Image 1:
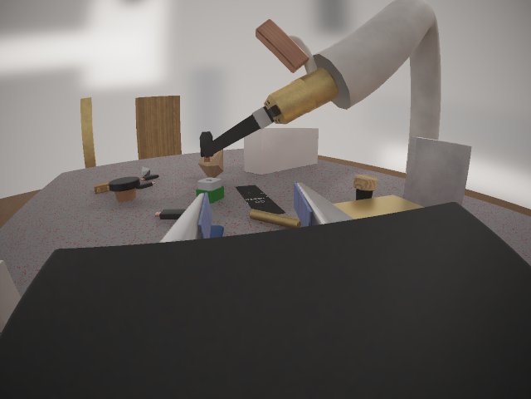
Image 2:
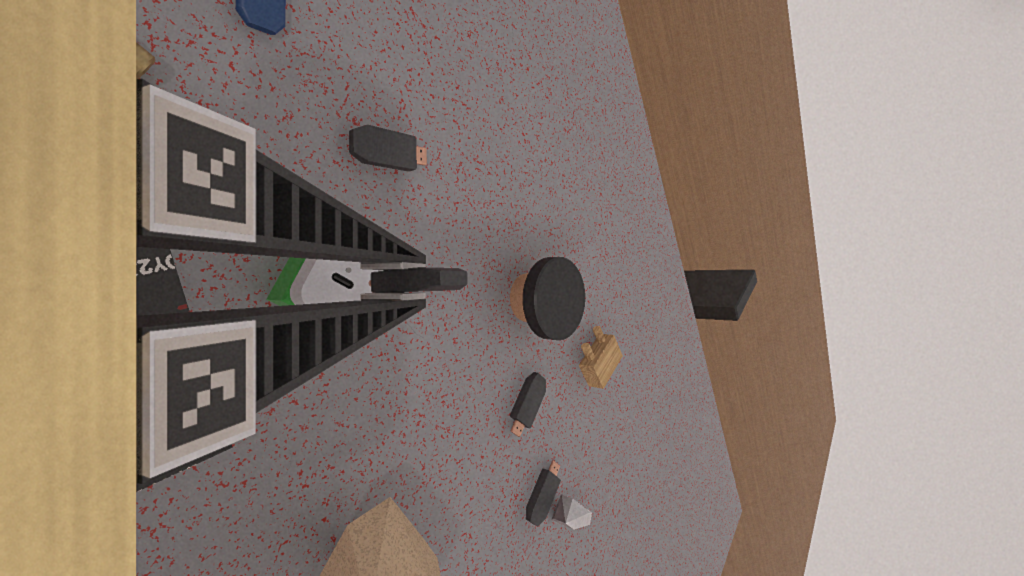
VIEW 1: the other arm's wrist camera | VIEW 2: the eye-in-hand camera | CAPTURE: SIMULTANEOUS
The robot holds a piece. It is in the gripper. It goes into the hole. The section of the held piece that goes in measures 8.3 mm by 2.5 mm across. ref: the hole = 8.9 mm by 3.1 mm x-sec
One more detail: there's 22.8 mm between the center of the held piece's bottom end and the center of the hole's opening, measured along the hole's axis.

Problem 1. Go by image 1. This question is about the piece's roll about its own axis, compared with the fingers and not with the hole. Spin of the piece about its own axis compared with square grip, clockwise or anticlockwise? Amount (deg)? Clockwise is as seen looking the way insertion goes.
0 deg
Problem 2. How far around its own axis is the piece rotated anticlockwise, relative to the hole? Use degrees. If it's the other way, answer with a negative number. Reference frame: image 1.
28
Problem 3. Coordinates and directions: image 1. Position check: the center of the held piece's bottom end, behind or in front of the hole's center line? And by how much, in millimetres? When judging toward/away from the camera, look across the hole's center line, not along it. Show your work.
Image 1: tip at [207, 161], hole at [209, 180]
Image 2: tip at [379, 283], hole at [342, 280]
Let g be the gap along the axis, d the offset away from image 1's camera, and s the offset to the right in image 1
s ≈ -0.9 mm
In image 1 it looks 22.4 mm out along the axis: 0.97 g + 0.23 d = 22.4
In image 2 it looks 0.7 mm across the axis (down is positive): 0.98 d + 0.18 s = 0.7
Solving: g = 22.9 mm, d = 0.9 mm
Final answer: 0.9 mm behind
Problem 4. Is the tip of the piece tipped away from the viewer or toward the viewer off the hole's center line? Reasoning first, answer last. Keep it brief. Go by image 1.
If it were straight, the piece would be seen about 81° from end-on
It's seen about 79° from end-on
Its rear end leans 81 - 79 = 2° toward the viewer, so its tip points away from the viewer
Final answer: away
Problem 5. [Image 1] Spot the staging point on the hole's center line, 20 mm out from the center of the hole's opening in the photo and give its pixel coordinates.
[208, 164]
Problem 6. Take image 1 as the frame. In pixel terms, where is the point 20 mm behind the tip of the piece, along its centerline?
[206, 145]
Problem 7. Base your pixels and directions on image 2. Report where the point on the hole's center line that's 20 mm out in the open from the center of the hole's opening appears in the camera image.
[372, 280]
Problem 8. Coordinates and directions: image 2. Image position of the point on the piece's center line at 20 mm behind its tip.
[416, 280]
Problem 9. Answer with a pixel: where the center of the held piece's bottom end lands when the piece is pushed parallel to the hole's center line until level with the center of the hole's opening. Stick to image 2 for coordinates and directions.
[345, 282]
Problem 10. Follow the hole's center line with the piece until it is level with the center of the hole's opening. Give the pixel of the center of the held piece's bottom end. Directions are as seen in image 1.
[208, 180]
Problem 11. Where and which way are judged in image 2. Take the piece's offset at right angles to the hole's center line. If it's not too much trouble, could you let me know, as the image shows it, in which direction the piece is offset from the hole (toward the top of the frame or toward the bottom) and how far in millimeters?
Toward the bottom of the frame, 0.7 mm
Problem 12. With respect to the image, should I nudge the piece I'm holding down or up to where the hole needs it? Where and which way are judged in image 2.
up
